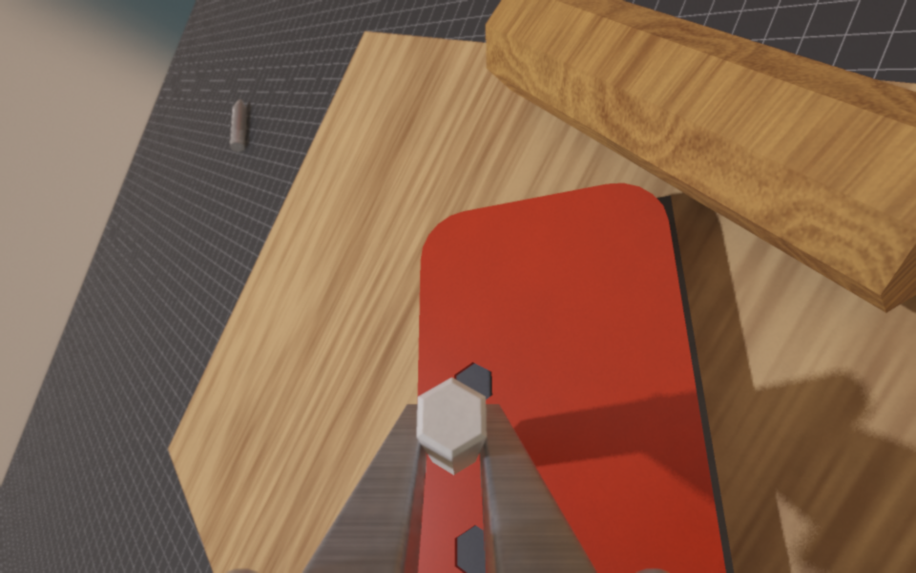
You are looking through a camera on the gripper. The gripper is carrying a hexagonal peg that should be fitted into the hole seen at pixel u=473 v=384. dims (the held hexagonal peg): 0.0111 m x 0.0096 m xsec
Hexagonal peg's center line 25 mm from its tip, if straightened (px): (404, 442)
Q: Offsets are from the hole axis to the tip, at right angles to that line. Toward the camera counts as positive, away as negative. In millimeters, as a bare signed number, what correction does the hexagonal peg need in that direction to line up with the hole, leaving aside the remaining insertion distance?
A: -5
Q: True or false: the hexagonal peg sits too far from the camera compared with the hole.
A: False
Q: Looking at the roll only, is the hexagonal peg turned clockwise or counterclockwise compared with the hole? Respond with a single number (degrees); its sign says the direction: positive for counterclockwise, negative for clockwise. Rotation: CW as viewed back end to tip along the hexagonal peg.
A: 0
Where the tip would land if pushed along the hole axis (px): (472, 452)
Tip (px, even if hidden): (454, 449)
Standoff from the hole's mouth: 13 mm
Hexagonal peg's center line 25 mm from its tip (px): (453, 436)
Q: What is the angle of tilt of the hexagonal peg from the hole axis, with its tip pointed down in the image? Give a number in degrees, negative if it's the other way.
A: +8
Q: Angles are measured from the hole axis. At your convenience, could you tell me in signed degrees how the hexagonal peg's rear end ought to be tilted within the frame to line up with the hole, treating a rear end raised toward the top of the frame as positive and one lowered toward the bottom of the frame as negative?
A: -8°
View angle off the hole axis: 22 degrees
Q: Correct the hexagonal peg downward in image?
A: No
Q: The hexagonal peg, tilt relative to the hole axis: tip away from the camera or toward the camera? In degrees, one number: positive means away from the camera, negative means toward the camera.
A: +19
